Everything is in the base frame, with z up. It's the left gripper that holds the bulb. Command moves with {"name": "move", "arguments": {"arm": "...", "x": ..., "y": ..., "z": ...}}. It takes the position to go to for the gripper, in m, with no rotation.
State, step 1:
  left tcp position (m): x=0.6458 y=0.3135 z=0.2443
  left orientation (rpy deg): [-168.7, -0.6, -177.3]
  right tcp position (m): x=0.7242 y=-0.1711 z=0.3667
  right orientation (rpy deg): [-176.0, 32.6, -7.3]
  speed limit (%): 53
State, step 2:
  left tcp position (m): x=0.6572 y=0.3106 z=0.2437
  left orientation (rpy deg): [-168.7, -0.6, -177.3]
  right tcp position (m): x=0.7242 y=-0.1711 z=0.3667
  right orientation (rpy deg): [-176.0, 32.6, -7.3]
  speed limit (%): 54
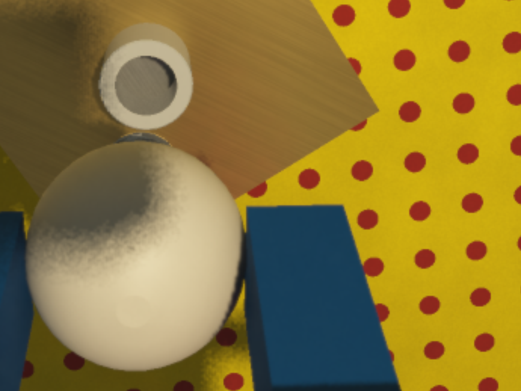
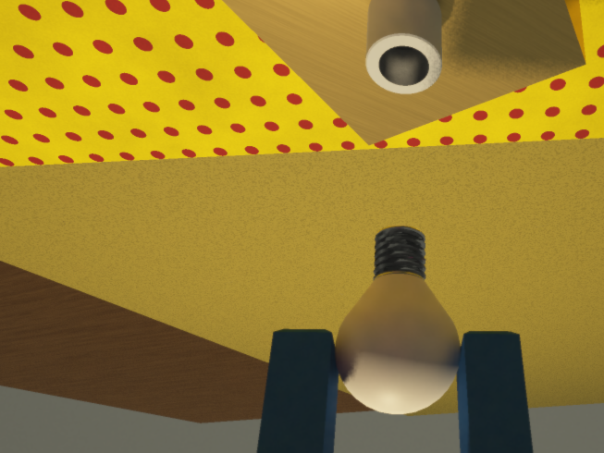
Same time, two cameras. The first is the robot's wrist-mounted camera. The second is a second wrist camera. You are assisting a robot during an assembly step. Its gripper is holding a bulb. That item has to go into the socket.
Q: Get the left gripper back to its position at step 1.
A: {"name": "move", "arguments": {"arm": "left", "x": 0.6458, "y": 0.3135, "z": 0.2443}}
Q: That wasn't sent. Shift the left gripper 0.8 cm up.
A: {"name": "move", "arguments": {"arm": "left", "x": 0.6572, "y": 0.3106, "z": 0.2517}}
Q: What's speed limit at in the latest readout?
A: 54%
